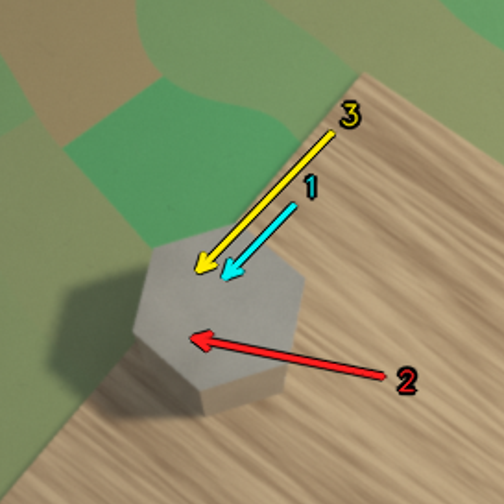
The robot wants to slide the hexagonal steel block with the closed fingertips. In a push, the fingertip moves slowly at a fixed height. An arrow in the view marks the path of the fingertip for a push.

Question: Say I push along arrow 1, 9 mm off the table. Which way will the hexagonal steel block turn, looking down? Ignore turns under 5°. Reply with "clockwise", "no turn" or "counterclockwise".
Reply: counterclockwise
